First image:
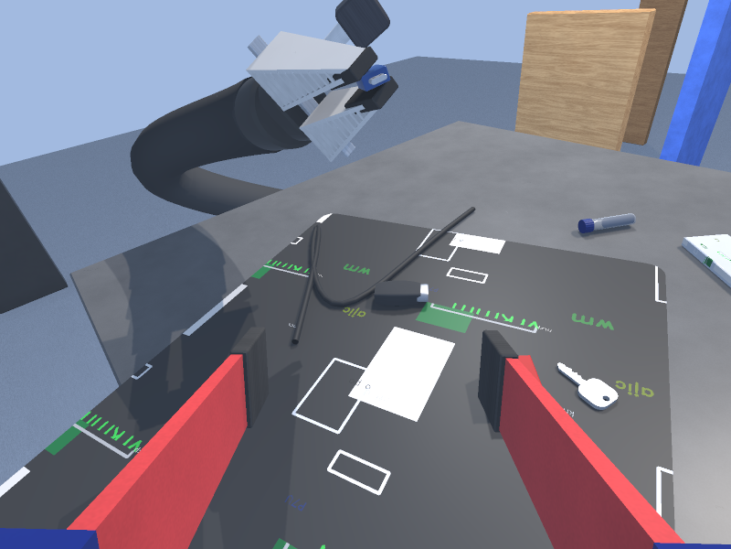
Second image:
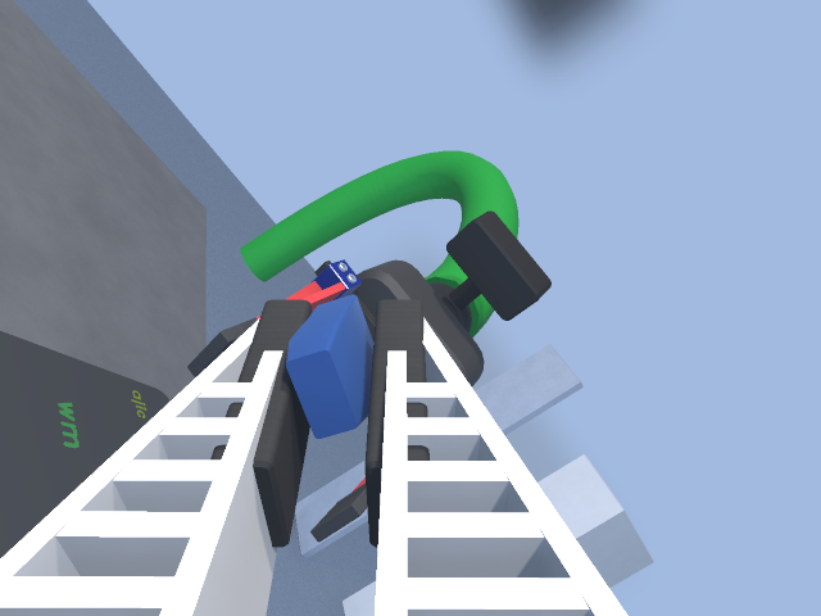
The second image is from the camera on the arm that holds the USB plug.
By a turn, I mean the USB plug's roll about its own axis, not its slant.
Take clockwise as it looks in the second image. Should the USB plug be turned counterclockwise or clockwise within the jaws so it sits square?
Clockwise
